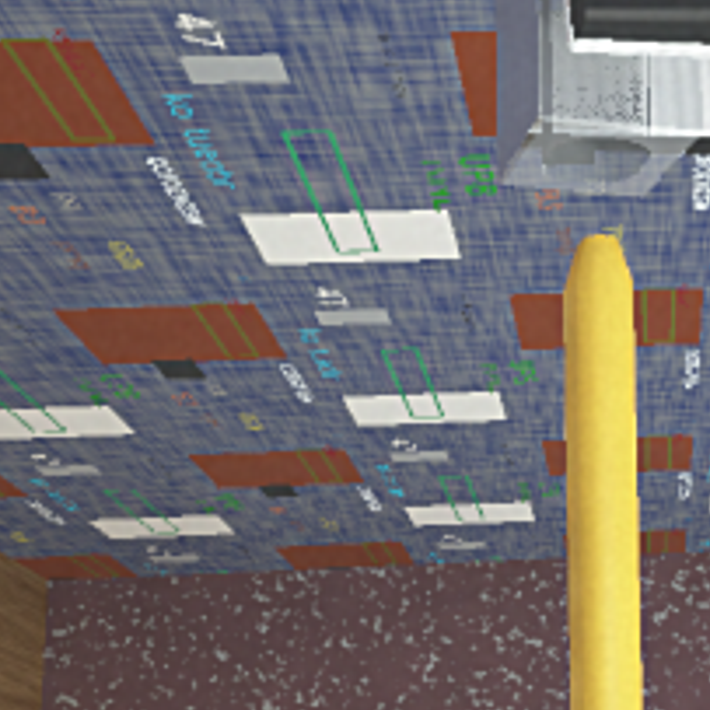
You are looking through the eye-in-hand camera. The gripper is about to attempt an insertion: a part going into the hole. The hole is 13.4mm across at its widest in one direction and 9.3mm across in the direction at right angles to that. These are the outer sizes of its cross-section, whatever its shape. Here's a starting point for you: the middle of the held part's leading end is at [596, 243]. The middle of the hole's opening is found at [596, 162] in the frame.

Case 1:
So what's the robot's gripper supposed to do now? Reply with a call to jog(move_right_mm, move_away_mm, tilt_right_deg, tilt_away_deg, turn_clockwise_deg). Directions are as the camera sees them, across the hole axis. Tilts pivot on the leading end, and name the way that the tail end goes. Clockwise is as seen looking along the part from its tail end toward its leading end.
jog(0.1, 8.5, 0, 0, 0)
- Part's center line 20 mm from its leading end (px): [600, 464]
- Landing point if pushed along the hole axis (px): [594, 130]
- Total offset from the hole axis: 9 mm
